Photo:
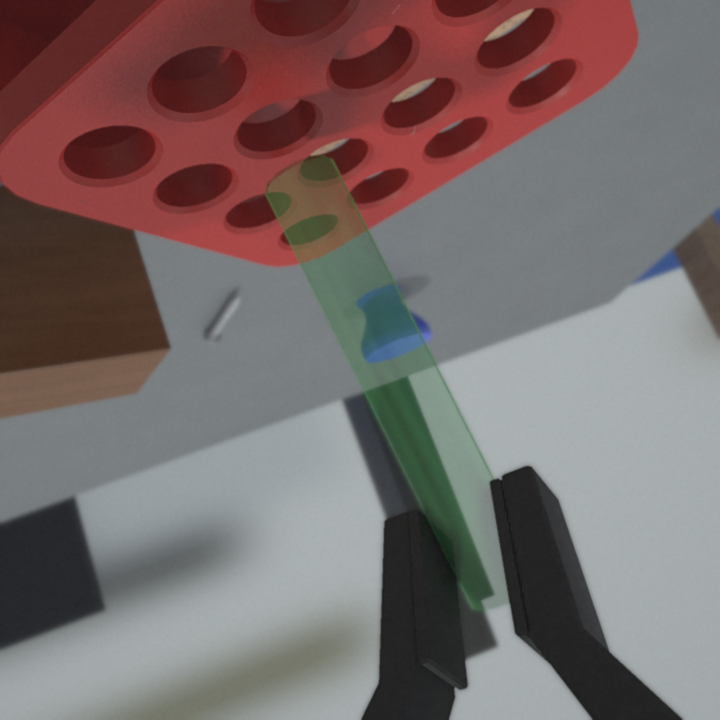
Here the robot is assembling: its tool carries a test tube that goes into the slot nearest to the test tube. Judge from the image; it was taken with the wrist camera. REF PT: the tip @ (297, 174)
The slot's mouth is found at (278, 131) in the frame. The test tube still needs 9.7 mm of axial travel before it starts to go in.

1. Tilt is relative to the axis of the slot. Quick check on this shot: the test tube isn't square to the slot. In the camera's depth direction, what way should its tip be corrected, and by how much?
Away from the camera, 9°

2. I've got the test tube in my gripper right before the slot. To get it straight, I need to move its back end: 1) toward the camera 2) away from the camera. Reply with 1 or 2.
1

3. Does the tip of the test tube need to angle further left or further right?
Further right

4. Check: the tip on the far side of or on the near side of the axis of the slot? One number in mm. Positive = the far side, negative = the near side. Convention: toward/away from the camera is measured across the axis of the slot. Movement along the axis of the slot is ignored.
0.2

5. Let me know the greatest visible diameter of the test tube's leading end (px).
68 px

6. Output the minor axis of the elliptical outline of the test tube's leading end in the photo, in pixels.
23 px

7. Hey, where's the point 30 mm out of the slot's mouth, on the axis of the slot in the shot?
(332, 269)

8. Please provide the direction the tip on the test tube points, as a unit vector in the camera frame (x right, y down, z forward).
[-0.45, -0.89, 0.06]

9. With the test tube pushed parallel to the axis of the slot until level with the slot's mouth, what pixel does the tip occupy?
(280, 130)

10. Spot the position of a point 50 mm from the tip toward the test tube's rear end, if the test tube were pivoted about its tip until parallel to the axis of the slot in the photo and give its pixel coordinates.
(393, 421)
